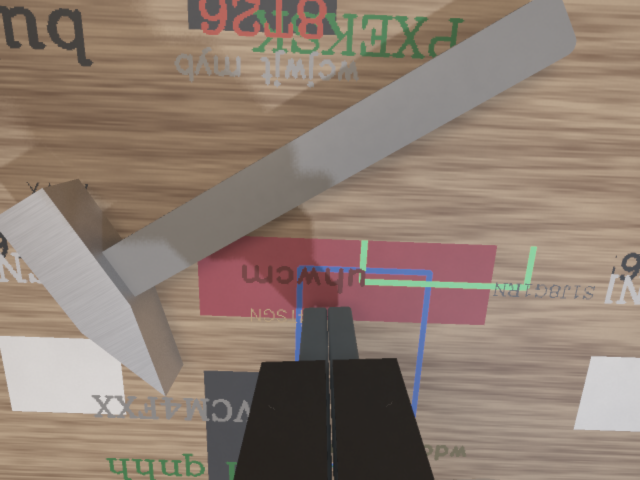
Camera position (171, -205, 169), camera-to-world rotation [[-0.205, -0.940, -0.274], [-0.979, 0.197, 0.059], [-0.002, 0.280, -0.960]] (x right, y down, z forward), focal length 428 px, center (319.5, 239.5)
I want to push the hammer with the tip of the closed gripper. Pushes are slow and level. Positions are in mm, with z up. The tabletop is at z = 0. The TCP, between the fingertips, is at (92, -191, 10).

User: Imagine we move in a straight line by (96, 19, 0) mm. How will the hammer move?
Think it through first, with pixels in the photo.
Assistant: The push goes from (327, 319) to (220, 84).
In the photo, it goes mostly up.
The center of mass is at (122, 263).
The push's line passes right of the center of mass.
Pushing up, right of the center of mass, turns it counterclockwise.
Answer: It slides, and turns counterclockwise by about 40° (seen from above).

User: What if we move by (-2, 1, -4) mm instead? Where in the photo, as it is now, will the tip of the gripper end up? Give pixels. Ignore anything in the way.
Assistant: (325, 318)
